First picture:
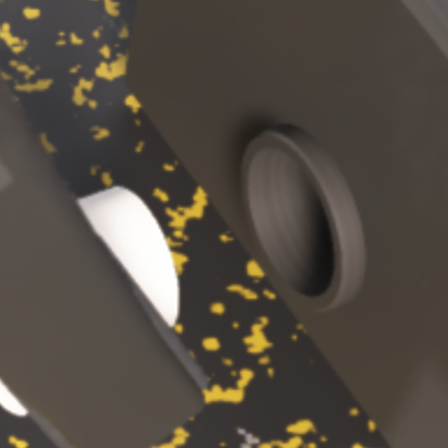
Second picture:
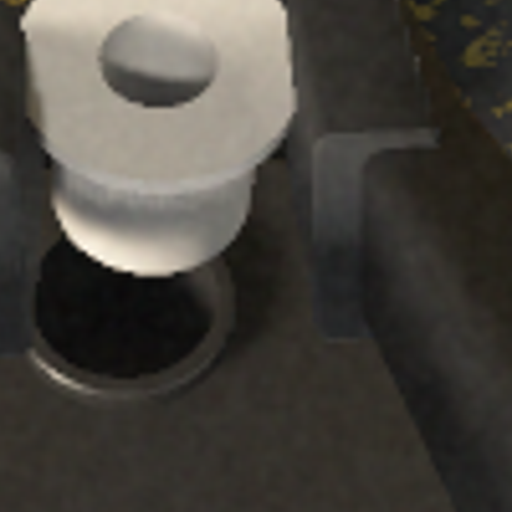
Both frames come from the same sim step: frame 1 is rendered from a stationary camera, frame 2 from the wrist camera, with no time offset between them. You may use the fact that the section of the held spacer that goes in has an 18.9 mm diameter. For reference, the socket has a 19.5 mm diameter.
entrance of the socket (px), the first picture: (290, 222)
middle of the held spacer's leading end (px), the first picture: (138, 260)
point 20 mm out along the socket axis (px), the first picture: (151, 276)
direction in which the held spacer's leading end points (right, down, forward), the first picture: [0.90, -0.34, 0.28]
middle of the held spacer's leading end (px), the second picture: (151, 189)
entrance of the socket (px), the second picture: (123, 295)
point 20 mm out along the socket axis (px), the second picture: (122, 190)
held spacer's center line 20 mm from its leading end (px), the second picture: (158, 63)
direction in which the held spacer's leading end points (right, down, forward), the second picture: [-0.03, 0.56, 0.83]
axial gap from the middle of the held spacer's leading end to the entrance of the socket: 20.3 mm
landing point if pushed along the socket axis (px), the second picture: (150, 296)
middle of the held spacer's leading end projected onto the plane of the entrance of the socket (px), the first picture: (279, 206)
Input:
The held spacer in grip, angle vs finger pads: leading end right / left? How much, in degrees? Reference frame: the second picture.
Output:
left, 4 deg
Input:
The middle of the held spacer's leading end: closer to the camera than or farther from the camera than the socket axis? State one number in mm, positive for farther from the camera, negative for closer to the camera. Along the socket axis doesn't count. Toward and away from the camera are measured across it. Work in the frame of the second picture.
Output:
-0.1
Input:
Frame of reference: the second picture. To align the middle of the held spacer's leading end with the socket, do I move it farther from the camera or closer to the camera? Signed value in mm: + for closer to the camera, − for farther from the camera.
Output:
-0.1
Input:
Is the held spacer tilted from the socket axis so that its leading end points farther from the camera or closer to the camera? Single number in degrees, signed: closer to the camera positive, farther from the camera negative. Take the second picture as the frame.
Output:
0
